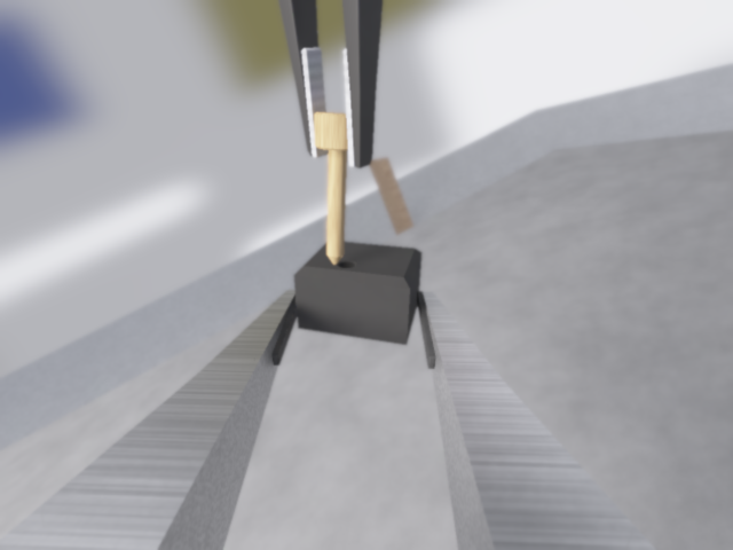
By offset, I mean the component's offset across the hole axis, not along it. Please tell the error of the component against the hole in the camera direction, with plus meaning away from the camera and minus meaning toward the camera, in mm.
-2 mm

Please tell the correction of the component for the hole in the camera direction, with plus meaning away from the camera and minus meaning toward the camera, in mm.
+2 mm

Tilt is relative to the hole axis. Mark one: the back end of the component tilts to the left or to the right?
right

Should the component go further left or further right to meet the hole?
right
